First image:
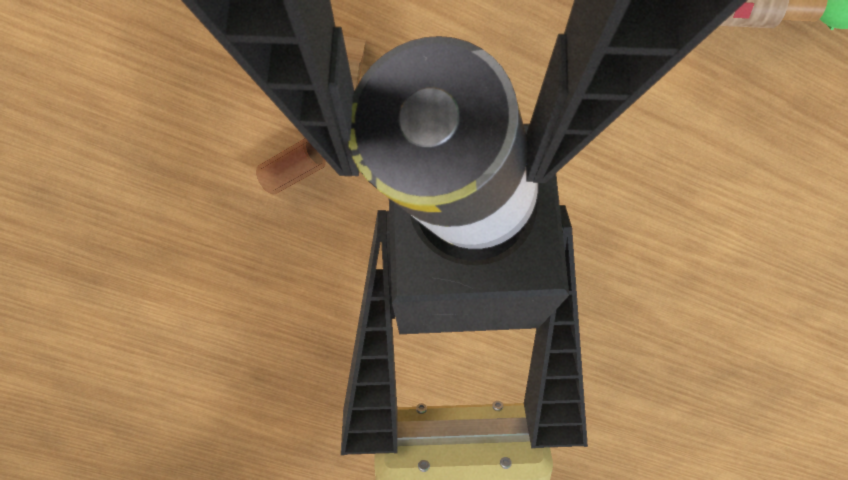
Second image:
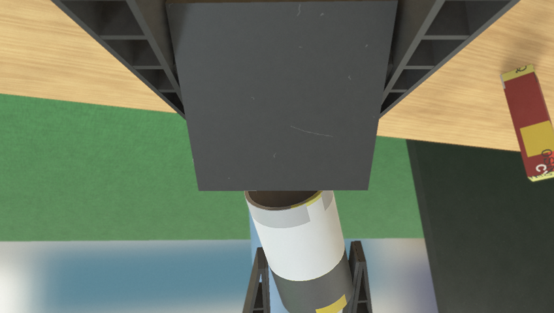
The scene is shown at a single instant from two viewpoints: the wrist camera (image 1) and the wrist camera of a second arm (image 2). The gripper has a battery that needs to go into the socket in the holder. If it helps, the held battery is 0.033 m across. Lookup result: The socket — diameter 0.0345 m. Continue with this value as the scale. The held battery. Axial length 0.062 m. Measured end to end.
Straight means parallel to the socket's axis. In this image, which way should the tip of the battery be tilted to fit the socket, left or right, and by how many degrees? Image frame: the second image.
Right, 13 degrees
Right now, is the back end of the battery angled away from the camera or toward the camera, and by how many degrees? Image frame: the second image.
Toward the camera, 8 degrees
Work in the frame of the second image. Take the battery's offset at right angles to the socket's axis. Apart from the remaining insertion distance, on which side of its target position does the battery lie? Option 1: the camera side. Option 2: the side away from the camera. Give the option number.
1
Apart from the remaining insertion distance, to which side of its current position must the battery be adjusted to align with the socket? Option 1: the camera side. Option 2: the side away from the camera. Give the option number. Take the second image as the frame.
2
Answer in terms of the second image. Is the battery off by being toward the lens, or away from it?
Toward the lens, 2.7 mm.
